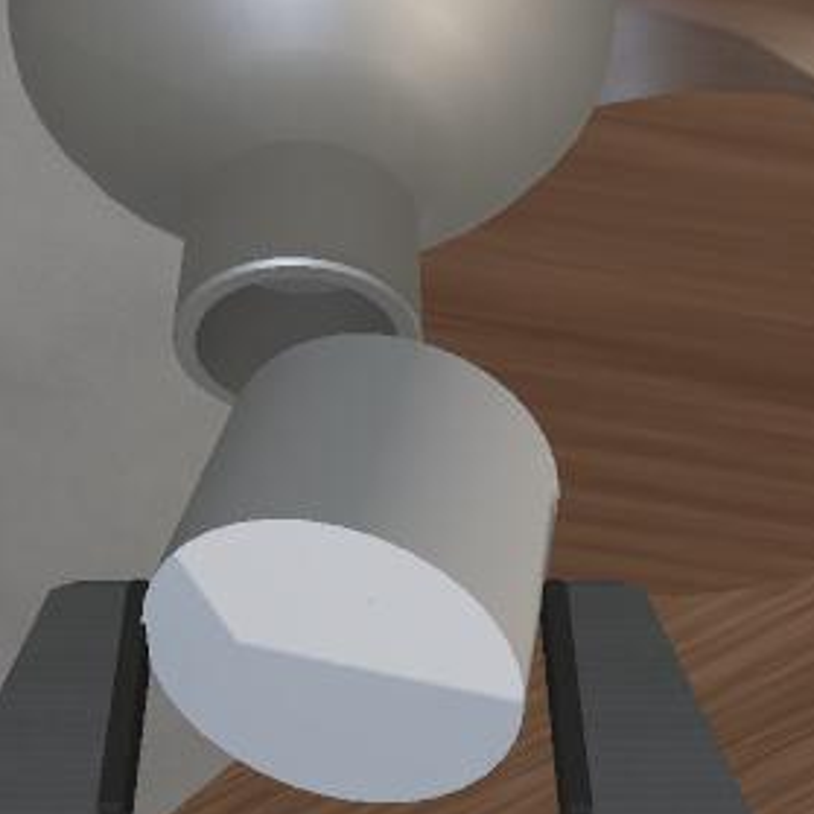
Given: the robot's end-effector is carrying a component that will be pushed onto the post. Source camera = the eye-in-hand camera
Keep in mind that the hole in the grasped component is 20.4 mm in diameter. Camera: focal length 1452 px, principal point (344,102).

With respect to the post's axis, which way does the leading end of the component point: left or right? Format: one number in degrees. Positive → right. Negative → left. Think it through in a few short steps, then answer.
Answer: Leading end at (390,467)
10 mm back along its center line: (358,570)
If it were straight, that would be at (392,594)
The difference has a component of 35.1 px left
At about 15.11 px/mm, that's 35.1 / 15.11 = 2.3 mm
Its back end leans asin(2.3 / 10) = 13° that way, so its leading end points right
Final answer: 13
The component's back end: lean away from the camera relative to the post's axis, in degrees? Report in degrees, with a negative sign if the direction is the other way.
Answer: -12
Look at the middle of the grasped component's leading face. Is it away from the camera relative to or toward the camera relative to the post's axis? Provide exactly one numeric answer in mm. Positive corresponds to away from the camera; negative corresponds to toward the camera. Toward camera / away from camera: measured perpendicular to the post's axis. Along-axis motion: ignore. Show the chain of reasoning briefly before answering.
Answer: Leading end at (390,467), post at (297,347)
Gap along the axis ≈ 9.9 mm
Pushed straight on, it lands at (389,358)
Its miss has a component of 10.0 px away from the camera
Scale that way ≈ 8.36 px/mm
Offset = 10.0 / 8.36 = 1.2 mm
Final answer: 1.2
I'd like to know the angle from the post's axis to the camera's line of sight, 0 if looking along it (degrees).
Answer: 51 degrees
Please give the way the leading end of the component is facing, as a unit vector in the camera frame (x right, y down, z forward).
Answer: [0.24, -0.47, 0.85]
